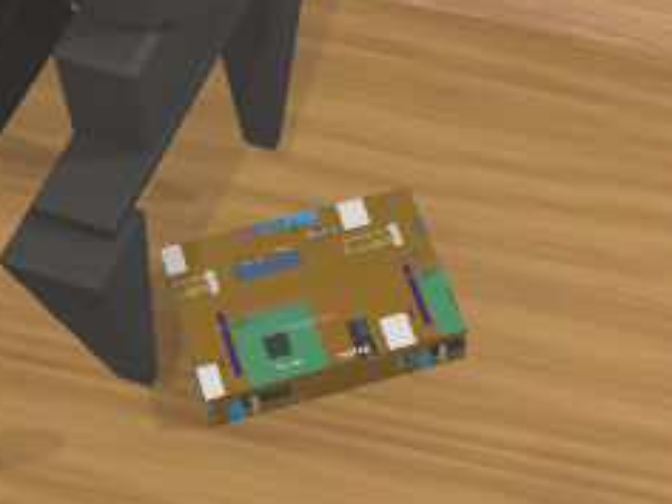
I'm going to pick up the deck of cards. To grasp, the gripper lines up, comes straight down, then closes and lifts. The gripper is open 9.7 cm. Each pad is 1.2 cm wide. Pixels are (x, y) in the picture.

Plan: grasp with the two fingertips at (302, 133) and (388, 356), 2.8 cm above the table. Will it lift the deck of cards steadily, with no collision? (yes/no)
no
